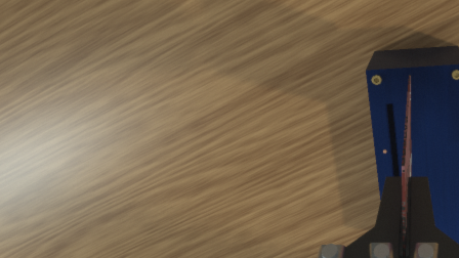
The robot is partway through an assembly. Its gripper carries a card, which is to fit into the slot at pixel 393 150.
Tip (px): (410, 124)
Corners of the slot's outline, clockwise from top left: (386, 105), (392, 104), (400, 192), (395, 193)
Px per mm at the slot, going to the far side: 1.6
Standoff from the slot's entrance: 12 mm
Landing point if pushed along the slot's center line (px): (410, 114)
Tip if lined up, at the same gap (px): (392, 161)
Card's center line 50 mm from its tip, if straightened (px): (407, 178)
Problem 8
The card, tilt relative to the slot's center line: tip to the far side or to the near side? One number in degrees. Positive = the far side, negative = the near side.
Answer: 0.0
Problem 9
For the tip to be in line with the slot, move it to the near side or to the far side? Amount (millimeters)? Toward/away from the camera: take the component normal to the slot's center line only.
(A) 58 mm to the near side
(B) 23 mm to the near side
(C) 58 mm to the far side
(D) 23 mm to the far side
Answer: D
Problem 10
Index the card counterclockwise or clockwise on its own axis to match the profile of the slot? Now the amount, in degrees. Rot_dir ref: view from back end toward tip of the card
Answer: Counterclockwise, 3.8°
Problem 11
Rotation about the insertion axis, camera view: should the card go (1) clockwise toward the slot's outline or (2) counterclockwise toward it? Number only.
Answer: 2
